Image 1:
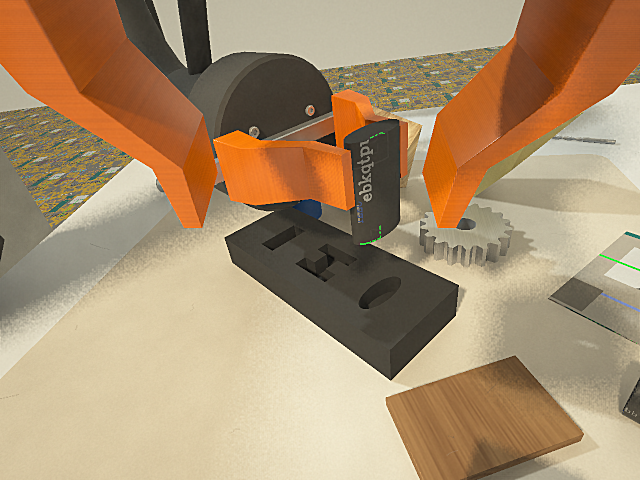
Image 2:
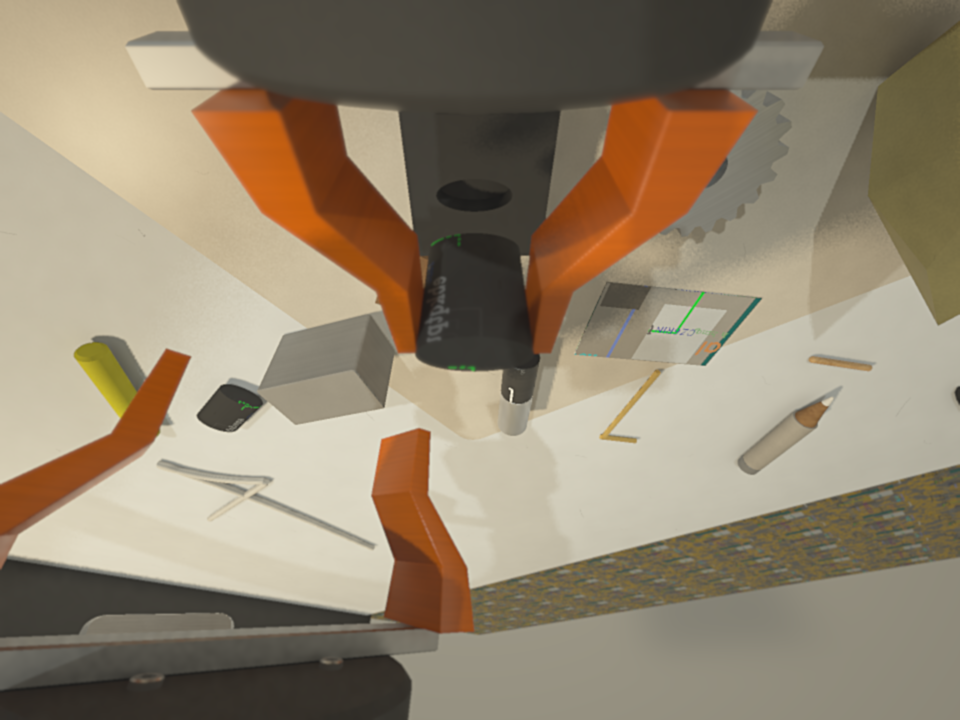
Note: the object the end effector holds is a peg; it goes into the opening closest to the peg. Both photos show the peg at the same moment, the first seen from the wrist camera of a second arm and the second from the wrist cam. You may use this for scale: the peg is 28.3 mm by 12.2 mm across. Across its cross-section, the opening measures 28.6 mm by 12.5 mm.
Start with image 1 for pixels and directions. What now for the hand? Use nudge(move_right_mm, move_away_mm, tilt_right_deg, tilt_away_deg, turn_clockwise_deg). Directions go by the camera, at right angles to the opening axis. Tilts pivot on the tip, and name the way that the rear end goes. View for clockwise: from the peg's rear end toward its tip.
nudge(0.0, 0.0, 0, 0, 0)
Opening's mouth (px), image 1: (380, 292)
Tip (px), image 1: (377, 229)
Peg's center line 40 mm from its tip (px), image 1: (372, 141)
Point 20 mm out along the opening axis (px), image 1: (378, 260)
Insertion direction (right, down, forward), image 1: [0.13, 0.82, 0.56]
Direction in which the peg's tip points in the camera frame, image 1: [0.13, 0.82, 0.56]
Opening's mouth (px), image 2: (474, 195)
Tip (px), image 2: (474, 250)
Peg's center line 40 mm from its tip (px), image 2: (474, 342)
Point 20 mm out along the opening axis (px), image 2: (474, 223)
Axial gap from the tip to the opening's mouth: 37 mm
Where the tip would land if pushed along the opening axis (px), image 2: (474, 196)
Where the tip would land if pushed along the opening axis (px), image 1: (380, 292)
